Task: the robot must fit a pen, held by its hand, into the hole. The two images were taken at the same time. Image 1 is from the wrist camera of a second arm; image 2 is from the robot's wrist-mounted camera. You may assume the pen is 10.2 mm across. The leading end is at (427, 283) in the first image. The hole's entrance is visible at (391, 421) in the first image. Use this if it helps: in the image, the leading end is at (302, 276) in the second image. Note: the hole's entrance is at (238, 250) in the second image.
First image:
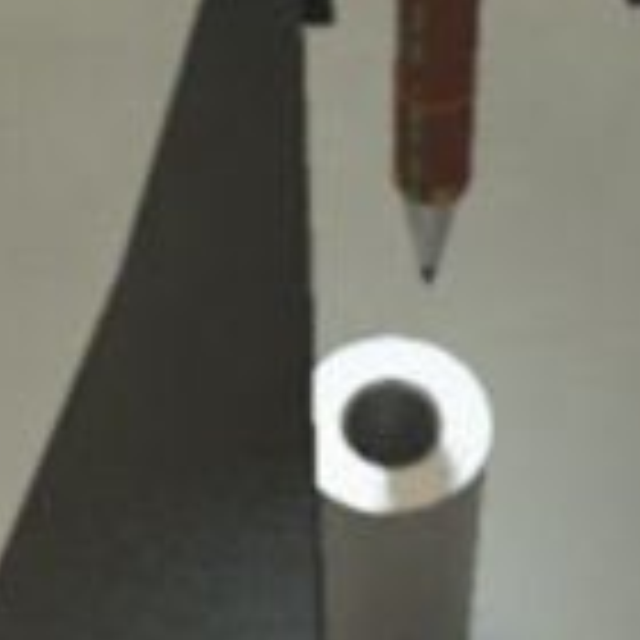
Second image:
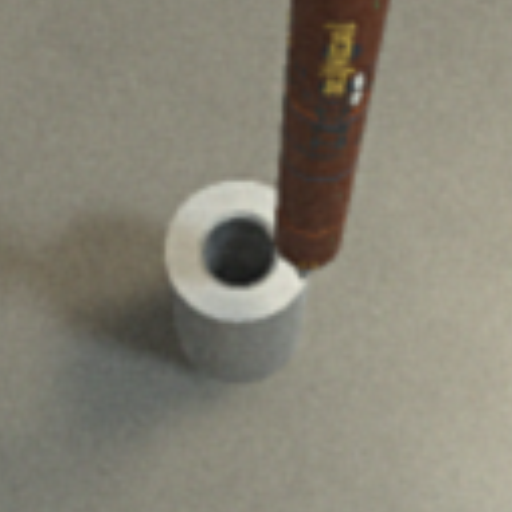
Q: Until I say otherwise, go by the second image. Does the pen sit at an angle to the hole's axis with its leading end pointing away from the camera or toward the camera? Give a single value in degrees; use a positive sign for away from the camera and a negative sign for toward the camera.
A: -1
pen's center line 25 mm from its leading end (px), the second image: (309, 225)
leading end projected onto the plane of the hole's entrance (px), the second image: (299, 295)
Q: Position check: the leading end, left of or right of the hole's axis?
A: right
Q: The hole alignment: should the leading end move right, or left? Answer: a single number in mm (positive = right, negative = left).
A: -10.5
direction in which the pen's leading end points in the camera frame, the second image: [0.00, 0.25, 0.97]
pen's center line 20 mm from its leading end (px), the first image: (432, 172)
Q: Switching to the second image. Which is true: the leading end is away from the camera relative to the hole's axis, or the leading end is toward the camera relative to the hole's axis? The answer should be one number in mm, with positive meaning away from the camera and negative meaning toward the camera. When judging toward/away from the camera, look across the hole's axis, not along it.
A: -7.4
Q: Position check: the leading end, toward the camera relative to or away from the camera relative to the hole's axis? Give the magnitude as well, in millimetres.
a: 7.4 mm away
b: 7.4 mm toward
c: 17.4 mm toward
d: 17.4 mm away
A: b
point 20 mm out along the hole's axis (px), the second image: (238, 211)
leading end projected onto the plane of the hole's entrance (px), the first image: (424, 342)
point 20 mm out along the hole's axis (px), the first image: (396, 314)
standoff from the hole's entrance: 11.4 mm
